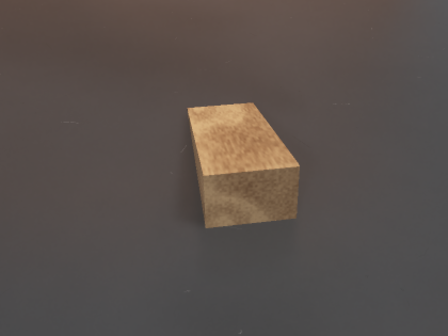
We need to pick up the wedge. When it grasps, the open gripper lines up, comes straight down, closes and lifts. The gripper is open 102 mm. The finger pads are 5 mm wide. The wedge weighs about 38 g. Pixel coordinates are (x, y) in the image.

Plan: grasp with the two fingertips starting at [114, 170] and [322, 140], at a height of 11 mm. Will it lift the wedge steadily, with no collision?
Yes.
